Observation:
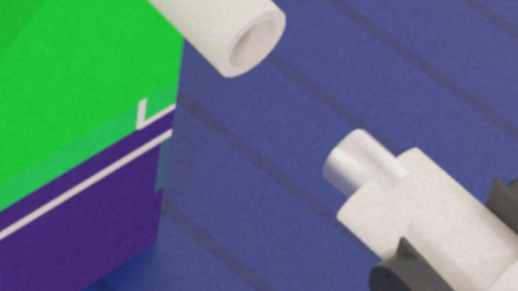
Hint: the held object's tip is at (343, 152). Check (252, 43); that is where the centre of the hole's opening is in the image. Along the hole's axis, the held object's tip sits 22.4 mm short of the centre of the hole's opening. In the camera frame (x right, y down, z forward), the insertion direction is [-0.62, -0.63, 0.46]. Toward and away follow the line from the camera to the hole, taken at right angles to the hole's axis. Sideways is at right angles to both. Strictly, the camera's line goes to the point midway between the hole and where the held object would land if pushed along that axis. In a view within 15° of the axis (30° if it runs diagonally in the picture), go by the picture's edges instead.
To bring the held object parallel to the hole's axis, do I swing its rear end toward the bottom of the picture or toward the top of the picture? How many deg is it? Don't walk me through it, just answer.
Down, 3°

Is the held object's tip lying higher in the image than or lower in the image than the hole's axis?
Lower

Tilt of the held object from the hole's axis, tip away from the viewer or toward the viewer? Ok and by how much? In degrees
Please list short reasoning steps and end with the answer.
If it were straight, the held object would be seen about 69° from end-on
It's seen about 73° from end-on
Its rear end leans 73 - 69 = 4° away from the viewer, so its tip points toward the viewer
So: Toward, 4°

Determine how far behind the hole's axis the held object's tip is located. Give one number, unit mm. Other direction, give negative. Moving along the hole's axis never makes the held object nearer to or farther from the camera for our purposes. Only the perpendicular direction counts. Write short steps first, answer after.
Tip at (343, 152), hole at (252, 43)
Gap along the axis ≈ 22.4 mm
Pushed straight in, it lands at (241, 51)
Its miss has a component of 2.1 px toward the viewer
Scale that way ≈ 2.86 px/mm
Offset = 2.1 / 2.86 = 0.7 mm
So: -0.7
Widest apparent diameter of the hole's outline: 61 px
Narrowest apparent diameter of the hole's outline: 26 px
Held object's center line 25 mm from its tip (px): (474, 269)
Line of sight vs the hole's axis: 65°
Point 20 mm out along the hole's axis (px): (342, 132)
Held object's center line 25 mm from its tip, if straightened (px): (466, 273)
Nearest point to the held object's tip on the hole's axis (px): (354, 143)
